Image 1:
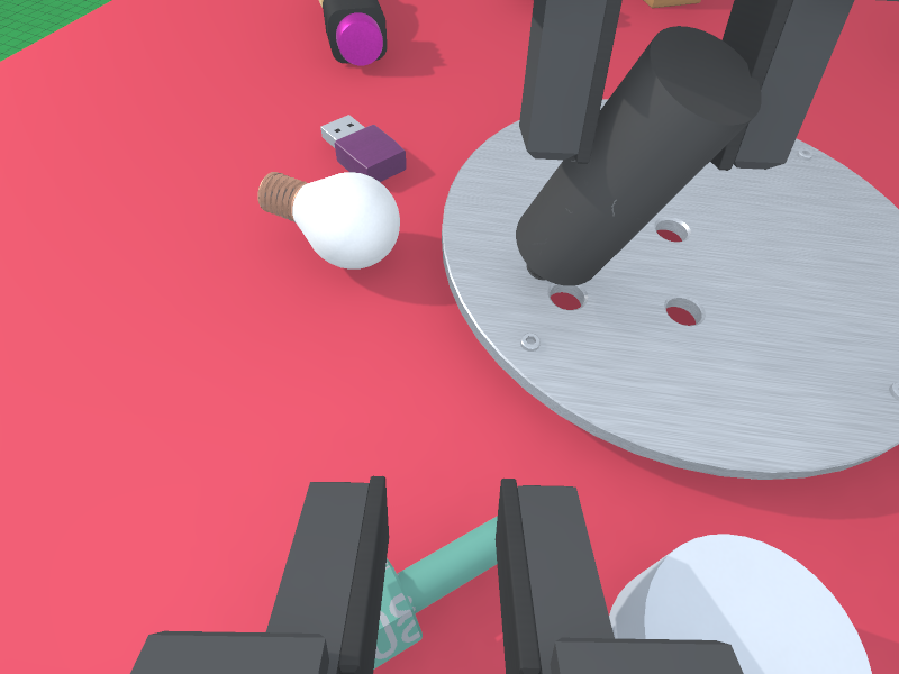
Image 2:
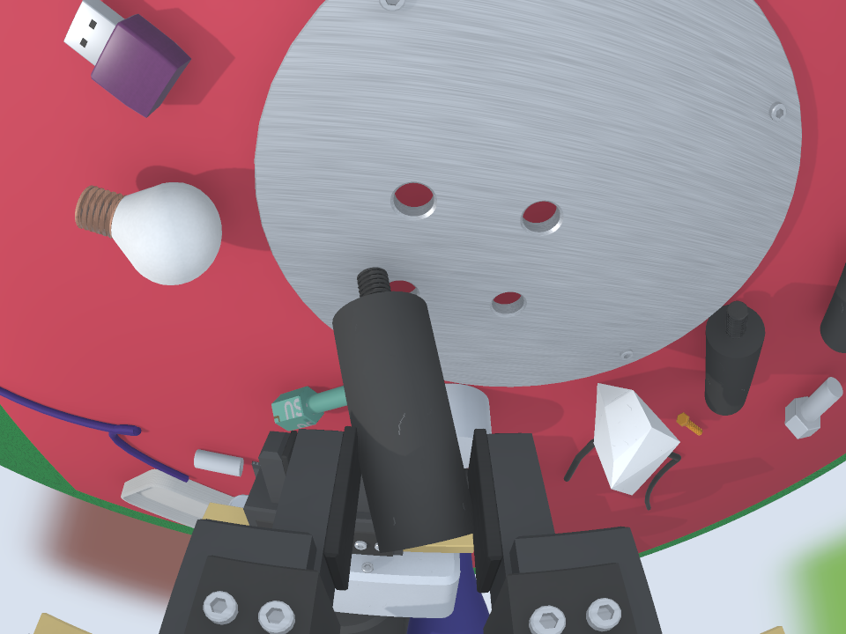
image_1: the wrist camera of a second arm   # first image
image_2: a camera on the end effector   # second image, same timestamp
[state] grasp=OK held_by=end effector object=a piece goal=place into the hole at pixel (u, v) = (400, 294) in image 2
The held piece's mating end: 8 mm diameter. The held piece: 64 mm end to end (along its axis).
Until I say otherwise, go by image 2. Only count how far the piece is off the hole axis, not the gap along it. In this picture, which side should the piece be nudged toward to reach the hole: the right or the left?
It should be nudged toward the right.
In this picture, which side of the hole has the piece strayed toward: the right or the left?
It has strayed toward the left.
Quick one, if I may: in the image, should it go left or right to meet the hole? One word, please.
right
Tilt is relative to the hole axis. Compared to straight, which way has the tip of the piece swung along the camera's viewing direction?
Toward the camera
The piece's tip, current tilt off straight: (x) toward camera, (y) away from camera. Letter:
x
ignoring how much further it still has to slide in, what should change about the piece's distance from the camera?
make it farther
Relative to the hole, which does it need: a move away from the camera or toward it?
away
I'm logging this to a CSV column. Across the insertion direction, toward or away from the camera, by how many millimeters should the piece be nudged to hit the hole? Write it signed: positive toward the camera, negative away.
-7.1
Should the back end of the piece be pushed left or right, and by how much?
Left, 14°
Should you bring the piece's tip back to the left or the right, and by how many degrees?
The right, 14°
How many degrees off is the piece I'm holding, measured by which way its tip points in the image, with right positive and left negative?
-14°
